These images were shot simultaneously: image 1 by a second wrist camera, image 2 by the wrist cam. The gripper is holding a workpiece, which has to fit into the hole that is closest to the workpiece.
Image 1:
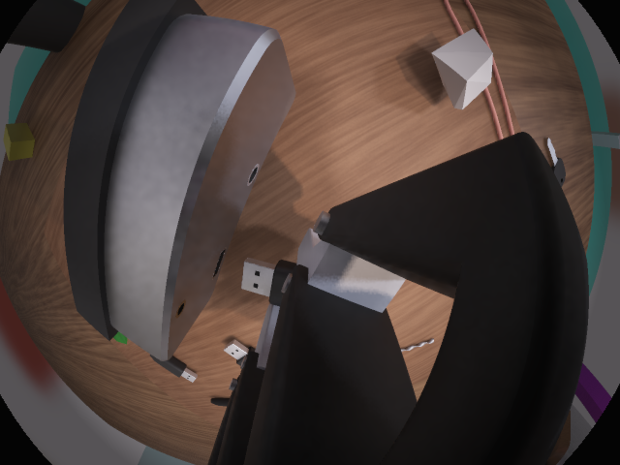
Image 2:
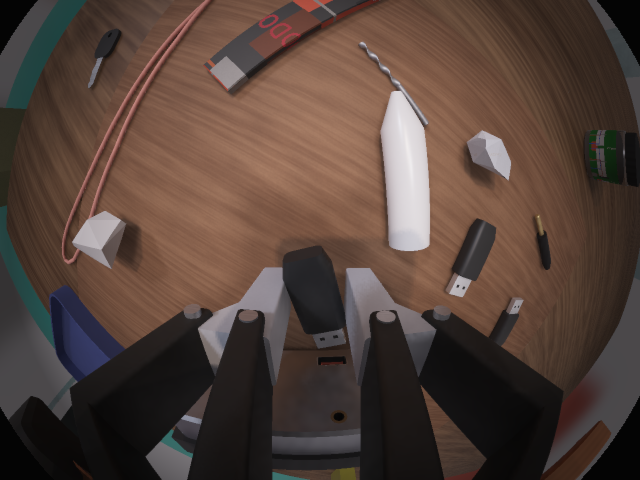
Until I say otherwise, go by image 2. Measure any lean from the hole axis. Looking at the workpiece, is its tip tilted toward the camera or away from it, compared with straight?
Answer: away
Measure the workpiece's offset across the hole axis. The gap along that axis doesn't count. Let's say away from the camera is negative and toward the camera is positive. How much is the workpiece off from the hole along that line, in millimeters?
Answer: -1.1 mm
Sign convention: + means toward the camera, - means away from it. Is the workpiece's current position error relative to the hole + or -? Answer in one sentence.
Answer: The error is -.
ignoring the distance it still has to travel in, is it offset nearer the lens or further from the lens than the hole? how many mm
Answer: further from the lens, 1.1 mm
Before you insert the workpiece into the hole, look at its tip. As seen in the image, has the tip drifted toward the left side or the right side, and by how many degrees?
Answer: The right side, 14.0 degrees
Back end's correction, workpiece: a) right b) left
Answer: a
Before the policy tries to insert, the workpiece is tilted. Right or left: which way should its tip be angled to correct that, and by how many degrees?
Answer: Left, 14.0 degrees
